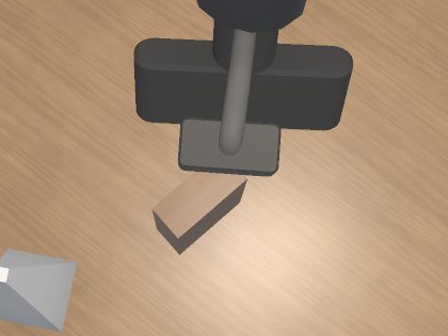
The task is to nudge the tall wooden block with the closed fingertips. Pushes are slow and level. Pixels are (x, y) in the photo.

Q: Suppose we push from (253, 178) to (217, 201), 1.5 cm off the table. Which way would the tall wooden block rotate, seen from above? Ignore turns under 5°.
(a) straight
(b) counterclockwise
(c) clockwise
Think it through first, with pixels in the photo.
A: In the photo, it goes mostly left.
The center of mass is at (199, 205). Projected to the push's height, it's at (198, 212).
The push's line passes through the center of mass.
Pushing left, through the center of mass, slides it with almost no turn.
Answer: a
